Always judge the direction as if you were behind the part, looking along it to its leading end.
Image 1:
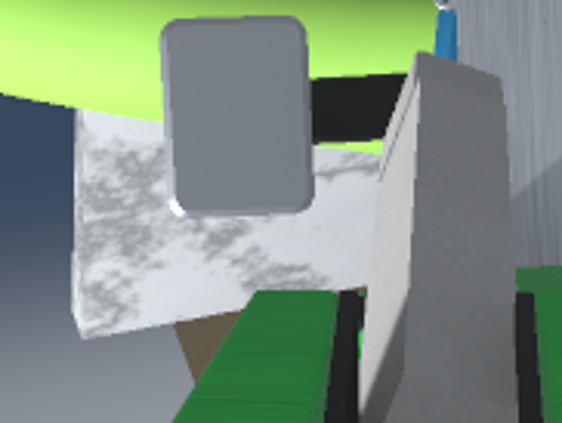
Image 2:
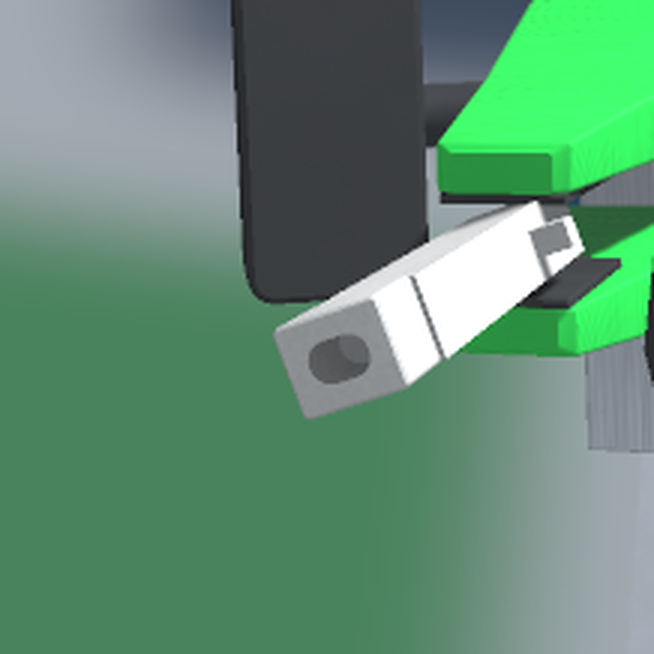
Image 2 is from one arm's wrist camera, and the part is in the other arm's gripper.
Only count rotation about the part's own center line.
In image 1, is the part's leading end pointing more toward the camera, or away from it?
away

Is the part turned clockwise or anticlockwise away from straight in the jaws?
clockwise

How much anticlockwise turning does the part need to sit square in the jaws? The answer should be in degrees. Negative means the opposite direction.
+19
